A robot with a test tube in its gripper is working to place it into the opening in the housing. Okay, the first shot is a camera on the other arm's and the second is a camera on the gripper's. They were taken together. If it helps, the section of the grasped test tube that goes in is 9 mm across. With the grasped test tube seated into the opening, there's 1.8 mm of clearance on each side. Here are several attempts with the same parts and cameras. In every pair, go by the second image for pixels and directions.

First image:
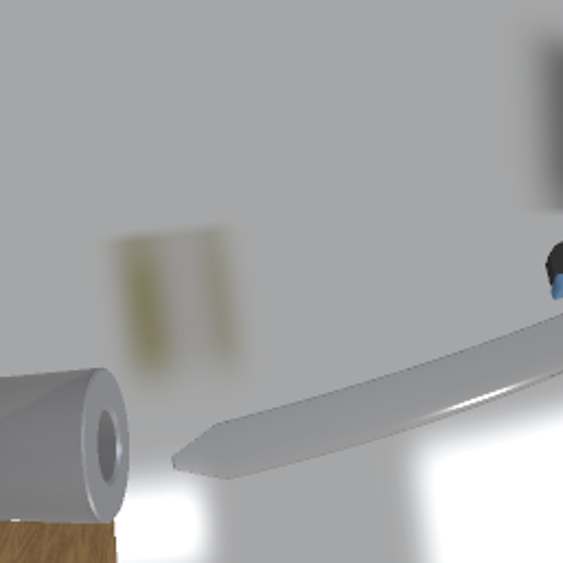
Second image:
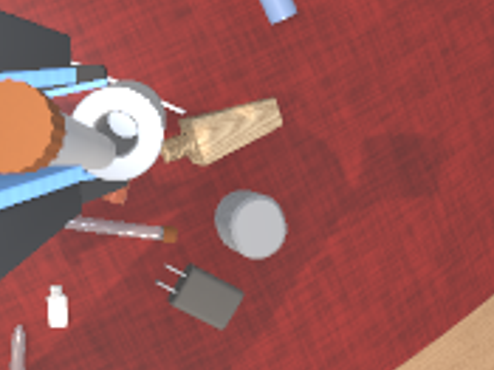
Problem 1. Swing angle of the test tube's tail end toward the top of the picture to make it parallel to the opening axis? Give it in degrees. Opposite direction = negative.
-10

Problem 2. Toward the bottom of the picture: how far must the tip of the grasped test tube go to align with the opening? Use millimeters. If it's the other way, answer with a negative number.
-3.6

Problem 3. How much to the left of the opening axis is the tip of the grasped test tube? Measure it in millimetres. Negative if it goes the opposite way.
2.5

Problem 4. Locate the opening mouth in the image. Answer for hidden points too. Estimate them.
x=115, y=134

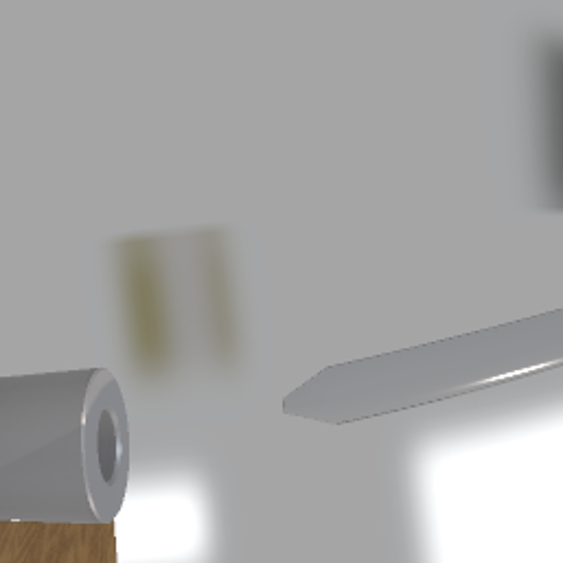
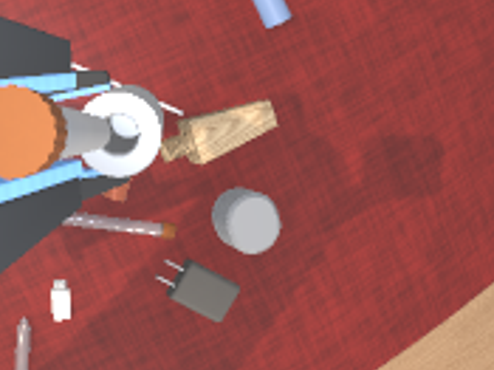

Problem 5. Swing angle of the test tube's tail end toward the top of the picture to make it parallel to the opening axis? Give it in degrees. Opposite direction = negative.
-7

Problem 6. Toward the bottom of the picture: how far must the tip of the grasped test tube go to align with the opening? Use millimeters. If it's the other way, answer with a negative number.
4.1

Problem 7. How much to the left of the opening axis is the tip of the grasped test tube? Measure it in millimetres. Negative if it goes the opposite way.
3.2

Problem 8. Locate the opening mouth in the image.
x=118, y=134
